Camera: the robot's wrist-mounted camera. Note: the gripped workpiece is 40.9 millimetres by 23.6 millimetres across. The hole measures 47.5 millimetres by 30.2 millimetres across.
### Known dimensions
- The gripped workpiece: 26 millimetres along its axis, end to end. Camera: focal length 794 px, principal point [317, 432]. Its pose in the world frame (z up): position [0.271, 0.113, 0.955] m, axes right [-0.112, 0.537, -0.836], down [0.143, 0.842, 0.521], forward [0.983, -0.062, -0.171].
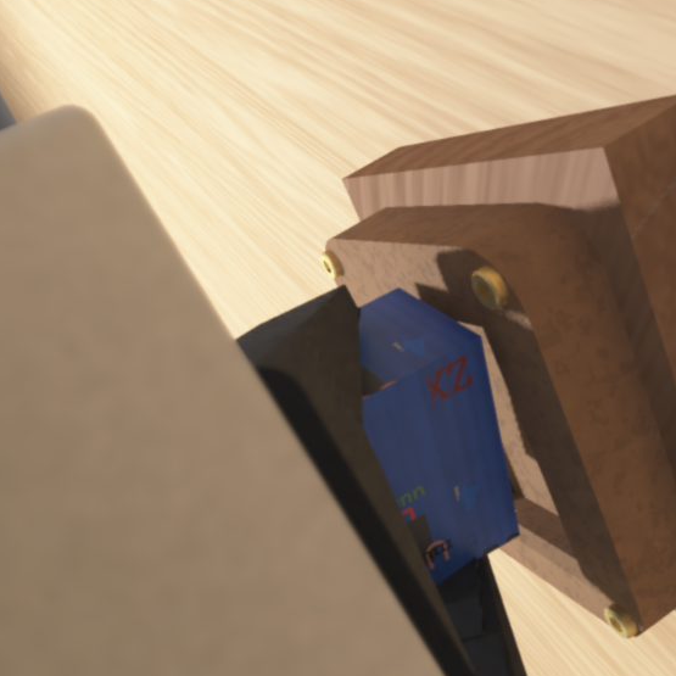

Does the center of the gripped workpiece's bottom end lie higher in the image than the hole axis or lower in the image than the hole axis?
higher

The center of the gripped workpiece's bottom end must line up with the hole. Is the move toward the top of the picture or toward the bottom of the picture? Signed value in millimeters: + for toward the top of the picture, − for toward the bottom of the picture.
-5.7

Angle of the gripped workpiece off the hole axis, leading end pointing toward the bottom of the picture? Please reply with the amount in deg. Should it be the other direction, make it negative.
+3

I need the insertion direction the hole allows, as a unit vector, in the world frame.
[0.00, 0.00, -1.00]

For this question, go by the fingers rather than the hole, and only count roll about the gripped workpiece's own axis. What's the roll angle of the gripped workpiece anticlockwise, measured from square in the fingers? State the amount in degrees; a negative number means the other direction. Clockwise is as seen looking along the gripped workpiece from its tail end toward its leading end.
-13

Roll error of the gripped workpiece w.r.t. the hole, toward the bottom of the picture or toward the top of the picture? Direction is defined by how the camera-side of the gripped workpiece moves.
down

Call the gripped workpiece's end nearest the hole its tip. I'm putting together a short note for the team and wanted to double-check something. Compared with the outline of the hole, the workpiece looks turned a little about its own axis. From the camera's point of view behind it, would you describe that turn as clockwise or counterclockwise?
Clockwise

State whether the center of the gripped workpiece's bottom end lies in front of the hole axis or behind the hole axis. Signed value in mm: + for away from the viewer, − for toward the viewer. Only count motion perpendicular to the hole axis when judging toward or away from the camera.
-8.8

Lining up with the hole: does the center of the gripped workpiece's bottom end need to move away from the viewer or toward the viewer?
away

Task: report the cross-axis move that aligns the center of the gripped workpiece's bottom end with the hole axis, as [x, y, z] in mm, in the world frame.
[8.6, 6.0, 0.0]

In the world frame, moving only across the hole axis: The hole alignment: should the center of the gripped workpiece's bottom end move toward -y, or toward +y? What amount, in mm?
+y, 6.0 mm

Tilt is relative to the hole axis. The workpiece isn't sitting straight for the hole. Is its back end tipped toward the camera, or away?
Toward

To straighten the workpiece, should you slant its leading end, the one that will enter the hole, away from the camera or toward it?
toward

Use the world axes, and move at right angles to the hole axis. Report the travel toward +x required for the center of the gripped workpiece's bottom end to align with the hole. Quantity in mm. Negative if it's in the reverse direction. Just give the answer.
+8.6
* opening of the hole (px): [482, 438]
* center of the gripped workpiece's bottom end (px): [460, 413]
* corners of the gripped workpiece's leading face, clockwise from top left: [398, 287], [481, 336], [520, 535], [445, 469]
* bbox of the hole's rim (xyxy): [394, 314, 575, 571]
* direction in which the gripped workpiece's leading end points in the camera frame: [0.86, -0.46, 0.20]
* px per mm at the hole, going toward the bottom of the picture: 5.6
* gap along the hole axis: 3.8 mm
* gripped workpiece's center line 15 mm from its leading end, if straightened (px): [387, 459]
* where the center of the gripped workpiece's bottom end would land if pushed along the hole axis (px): [478, 401]
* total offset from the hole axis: 10.5 mm
